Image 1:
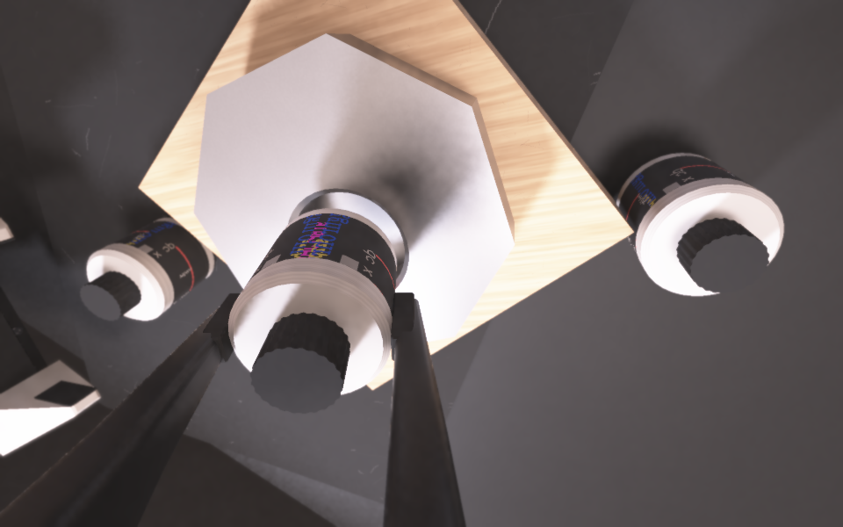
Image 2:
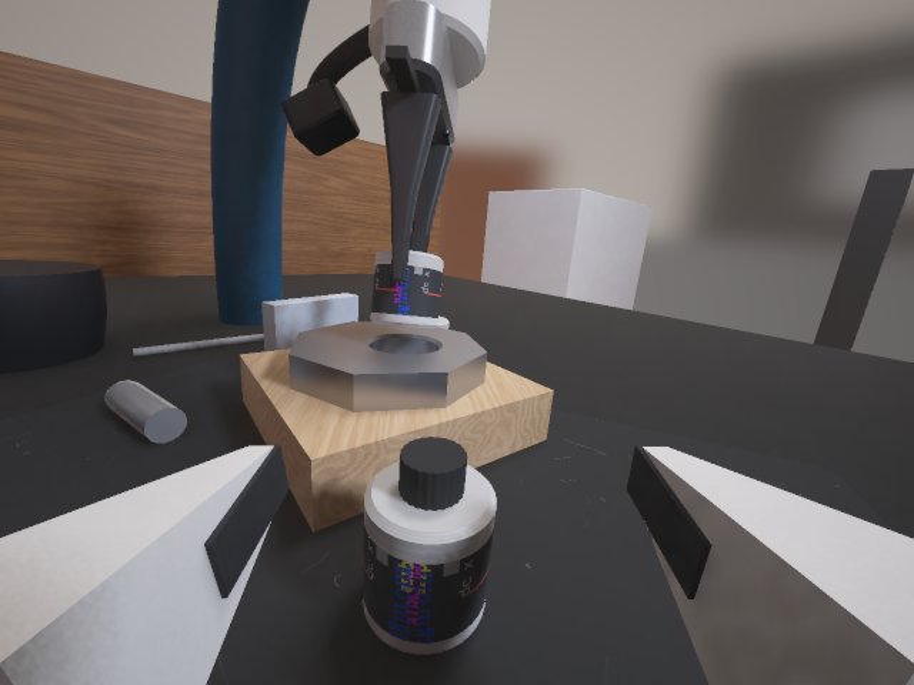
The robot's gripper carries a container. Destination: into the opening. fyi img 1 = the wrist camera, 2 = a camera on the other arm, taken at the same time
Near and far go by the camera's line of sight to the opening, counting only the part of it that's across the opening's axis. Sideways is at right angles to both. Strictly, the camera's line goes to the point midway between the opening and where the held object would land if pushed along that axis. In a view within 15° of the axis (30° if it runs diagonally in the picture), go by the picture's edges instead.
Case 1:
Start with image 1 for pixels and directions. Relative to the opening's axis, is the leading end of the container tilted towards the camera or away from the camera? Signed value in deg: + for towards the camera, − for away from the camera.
-8
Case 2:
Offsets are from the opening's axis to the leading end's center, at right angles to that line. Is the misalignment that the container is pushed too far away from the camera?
No
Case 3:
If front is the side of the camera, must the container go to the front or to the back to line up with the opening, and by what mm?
To the back, 1 mm.
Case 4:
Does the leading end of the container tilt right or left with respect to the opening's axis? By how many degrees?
10° left
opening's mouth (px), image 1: (346, 250)
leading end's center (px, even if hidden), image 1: (337, 261)
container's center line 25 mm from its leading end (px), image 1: (322, 305)
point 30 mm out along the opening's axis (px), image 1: (311, 296)
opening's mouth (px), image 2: (405, 343)
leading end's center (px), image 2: (404, 325)
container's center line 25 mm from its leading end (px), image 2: (407, 284)
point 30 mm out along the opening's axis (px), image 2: (407, 293)
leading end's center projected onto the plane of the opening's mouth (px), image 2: (403, 342)
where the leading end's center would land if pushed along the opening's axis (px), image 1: (348, 247)
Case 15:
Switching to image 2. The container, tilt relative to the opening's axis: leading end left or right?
left
